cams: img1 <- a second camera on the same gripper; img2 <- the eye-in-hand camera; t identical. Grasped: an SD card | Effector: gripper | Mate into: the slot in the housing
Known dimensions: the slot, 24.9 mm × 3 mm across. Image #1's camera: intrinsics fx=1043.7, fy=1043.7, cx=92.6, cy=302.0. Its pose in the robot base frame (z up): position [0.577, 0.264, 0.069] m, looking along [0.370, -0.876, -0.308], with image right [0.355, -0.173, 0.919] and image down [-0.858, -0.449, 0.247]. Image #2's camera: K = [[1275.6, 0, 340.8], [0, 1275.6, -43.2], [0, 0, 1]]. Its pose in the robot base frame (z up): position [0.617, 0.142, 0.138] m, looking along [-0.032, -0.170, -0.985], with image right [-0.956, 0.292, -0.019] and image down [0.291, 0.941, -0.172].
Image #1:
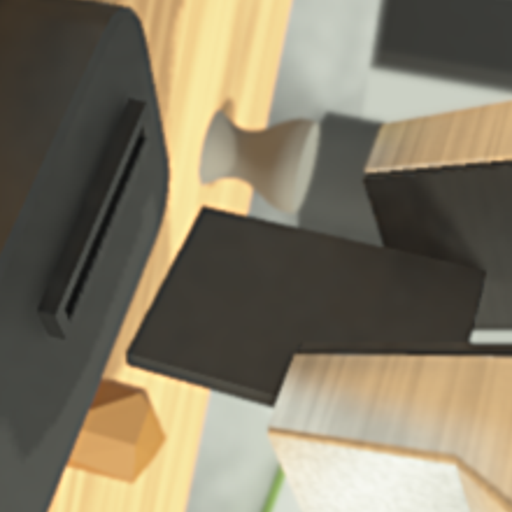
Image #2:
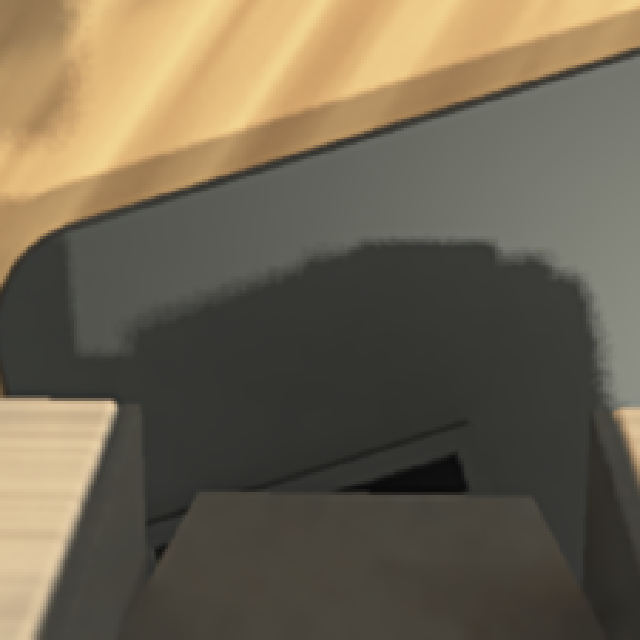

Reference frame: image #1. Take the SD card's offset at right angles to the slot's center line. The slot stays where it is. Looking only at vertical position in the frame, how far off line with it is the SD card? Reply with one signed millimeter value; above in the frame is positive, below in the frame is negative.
-5.1 mm
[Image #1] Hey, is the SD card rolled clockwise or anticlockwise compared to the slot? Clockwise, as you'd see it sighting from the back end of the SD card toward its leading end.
clockwise
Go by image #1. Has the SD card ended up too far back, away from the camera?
No
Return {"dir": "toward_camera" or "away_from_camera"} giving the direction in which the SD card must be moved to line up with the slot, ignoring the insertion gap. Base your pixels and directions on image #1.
{"dir": "away_from_camera"}
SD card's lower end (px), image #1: [165, 280]
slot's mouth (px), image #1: [108, 218]
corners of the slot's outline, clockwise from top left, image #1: [144, 122], [147, 137], [70, 320], [65, 308]
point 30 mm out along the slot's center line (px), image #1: [376, 283]
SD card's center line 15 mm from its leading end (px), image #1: [299, 315]
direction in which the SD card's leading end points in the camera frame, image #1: [-0.92, -0.25, 0.30]
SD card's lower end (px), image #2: [364, 508]
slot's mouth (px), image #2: [311, 521]
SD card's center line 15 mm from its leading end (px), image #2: [364, 570]
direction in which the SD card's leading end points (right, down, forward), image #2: [0.02, 0.18, 0.98]
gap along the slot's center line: 8.3 mm
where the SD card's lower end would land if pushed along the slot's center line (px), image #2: [364, 482]
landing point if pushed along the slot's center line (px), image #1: [95, 262]
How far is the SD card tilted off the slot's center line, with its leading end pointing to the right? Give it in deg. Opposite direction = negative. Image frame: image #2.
0
